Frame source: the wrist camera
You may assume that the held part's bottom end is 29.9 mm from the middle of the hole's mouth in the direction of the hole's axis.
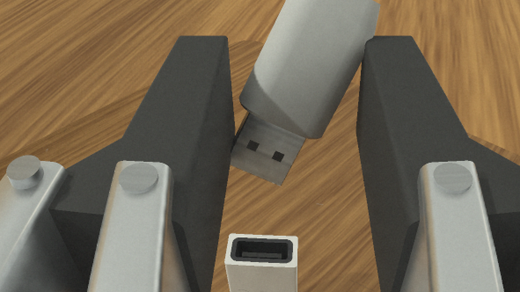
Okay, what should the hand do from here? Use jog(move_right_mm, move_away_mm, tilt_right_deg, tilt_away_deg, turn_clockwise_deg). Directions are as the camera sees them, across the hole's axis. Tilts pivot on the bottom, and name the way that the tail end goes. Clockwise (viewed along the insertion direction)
jog(0.5, 2.9, -28, -16, 2)
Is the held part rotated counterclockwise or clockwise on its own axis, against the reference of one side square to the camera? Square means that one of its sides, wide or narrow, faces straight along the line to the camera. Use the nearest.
Counterclockwise
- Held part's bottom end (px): (253, 170)
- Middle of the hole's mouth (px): (261, 250)
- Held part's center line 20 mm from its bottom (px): (298, 82)
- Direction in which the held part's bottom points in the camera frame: [-0.44, 0.88, 0.16]
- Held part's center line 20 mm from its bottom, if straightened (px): (247, 85)
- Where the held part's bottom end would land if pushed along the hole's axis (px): (260, 259)
